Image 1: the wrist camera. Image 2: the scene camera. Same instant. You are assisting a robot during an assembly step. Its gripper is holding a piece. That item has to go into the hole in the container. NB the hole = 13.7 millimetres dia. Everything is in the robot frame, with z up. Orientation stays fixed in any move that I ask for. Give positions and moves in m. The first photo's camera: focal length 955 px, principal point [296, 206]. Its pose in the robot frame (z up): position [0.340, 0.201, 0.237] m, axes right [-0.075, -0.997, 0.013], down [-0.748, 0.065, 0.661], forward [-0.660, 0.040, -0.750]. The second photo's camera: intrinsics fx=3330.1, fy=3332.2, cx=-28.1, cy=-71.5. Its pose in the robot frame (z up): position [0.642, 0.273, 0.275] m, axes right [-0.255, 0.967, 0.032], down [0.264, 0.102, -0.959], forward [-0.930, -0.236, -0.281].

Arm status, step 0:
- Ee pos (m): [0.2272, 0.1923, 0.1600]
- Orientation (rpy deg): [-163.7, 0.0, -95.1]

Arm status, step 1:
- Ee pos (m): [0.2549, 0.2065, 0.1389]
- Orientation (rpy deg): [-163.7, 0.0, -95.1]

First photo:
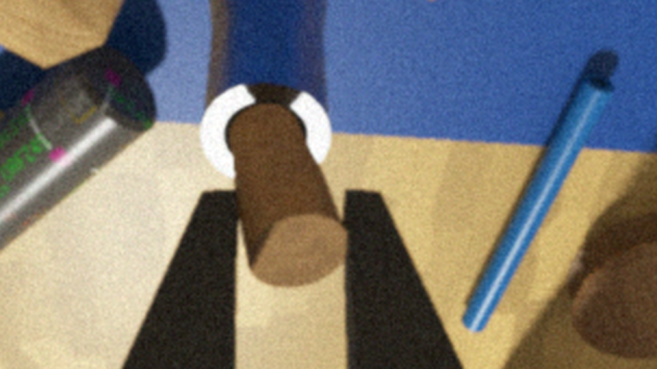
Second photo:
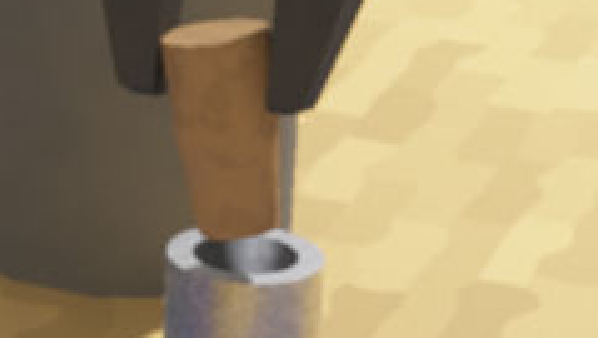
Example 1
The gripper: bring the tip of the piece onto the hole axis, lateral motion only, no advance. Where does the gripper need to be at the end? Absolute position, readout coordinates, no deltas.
[0.2499, 0.2067, 0.1389]
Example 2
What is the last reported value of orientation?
[-163.7, 0.0, -95.1]
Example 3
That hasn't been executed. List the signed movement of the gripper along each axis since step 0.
[0.0277, 0.0142, -0.0211]
